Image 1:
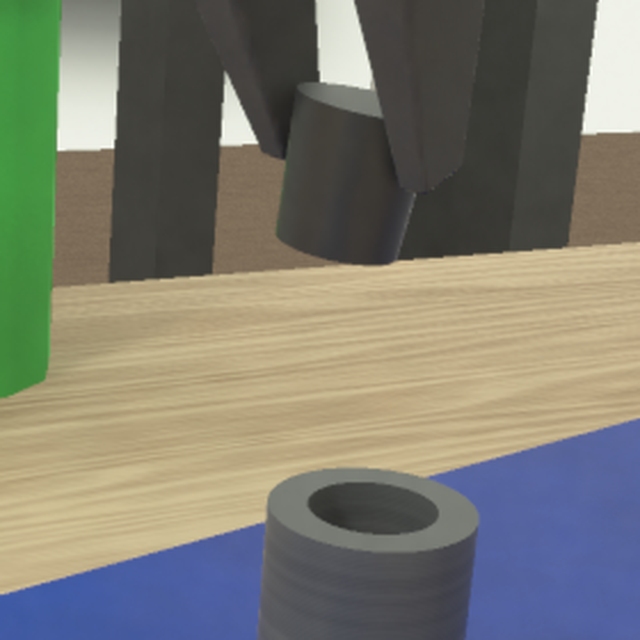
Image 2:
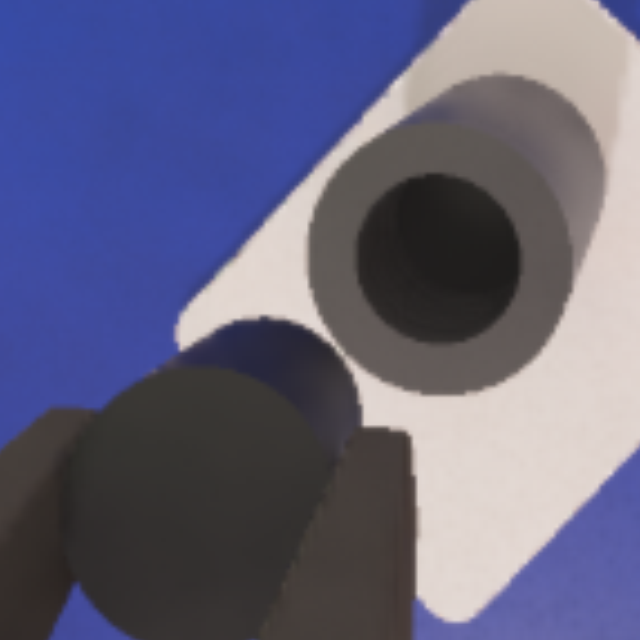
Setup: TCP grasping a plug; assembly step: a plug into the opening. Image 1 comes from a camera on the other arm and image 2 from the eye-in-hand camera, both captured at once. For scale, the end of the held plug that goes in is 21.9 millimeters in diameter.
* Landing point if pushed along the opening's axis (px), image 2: (373, 295)
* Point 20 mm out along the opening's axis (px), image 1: (383, 397)
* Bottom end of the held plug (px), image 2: (262, 419)
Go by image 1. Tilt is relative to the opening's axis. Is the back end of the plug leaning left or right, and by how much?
Right, 7.2°
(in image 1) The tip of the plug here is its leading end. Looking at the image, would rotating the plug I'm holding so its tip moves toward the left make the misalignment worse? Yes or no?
Yes
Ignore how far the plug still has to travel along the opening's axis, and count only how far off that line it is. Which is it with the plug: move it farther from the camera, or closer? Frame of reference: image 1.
Move it closer to the camera, 1.0 mm.
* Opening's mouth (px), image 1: (373, 507)
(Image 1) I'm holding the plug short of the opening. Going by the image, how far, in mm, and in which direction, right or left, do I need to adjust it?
10.1 mm, right
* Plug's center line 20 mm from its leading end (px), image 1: (362, 127)
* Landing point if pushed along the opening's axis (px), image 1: (314, 500)
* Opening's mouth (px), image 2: (437, 258)
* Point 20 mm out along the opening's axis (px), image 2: (403, 301)
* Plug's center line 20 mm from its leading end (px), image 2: (210, 490)
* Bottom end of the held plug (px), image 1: (336, 245)
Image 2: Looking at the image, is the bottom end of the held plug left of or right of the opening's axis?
Left
